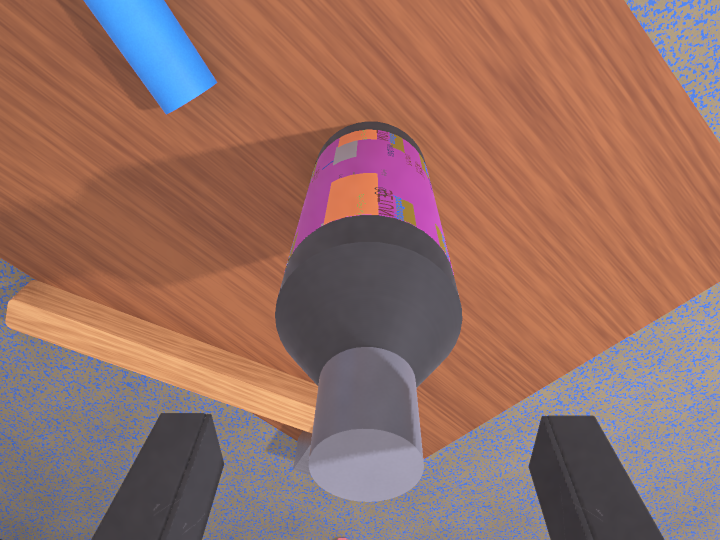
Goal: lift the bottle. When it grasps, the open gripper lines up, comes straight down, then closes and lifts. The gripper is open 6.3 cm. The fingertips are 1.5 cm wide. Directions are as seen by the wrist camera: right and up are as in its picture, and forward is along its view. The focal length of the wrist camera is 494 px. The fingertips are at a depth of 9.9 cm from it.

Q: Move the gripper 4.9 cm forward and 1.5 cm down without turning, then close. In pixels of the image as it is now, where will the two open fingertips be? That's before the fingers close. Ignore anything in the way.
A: (266, 432) and (477, 434)

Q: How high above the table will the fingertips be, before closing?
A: 16.3 cm

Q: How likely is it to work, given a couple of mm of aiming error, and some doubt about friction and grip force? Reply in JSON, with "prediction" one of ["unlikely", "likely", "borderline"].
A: {"prediction": "borderline"}

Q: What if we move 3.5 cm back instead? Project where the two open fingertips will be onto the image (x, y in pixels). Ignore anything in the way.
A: (142, 530) and (630, 536)

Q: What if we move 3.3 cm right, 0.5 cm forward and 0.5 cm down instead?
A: (383, 453) and (685, 455)

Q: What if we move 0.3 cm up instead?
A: (218, 426) and (534, 428)

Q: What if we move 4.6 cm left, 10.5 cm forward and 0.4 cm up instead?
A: (179, 342) and (331, 342)

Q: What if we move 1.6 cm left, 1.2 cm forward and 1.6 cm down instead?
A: (163, 492) and (442, 495)

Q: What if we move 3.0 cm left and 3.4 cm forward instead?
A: (144, 396) and (378, 397)

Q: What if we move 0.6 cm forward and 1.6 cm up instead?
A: (226, 353) and (524, 354)
